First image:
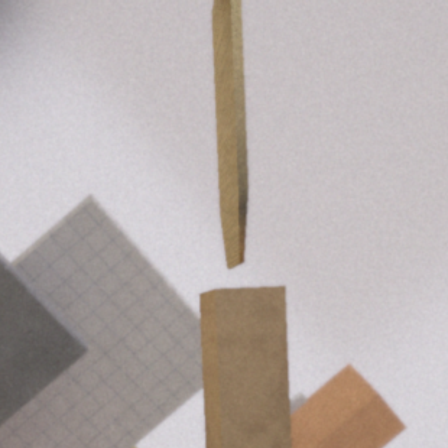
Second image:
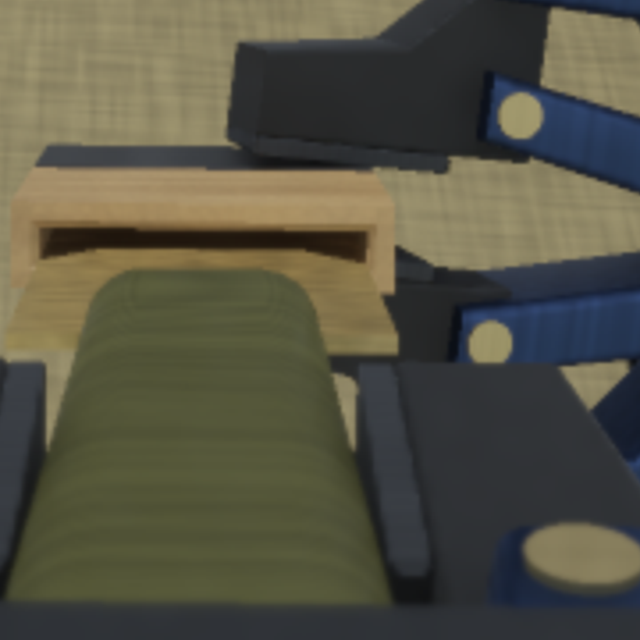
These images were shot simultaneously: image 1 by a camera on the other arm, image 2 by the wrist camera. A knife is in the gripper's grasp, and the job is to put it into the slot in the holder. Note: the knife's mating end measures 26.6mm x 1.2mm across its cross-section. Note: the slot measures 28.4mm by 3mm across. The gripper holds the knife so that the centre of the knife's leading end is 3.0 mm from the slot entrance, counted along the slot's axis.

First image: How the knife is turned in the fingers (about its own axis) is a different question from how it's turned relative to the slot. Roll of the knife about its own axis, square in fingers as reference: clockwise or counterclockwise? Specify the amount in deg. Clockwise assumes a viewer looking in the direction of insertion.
0°
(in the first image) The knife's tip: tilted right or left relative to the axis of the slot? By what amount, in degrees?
0°
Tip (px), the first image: [235, 266]
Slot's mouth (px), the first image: [236, 290]
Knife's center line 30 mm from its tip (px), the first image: [225, 24]
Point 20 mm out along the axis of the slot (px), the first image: [229, 129]
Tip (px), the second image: [202, 253]
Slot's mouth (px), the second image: [202, 247]
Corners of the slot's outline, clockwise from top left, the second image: [37, 228], [368, 232], [367, 266], [37, 262]
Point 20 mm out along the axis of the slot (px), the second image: [202, 291]
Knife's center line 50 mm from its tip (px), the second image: [201, 392]
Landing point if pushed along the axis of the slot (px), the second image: [202, 247]
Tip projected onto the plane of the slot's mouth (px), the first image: [236, 290]
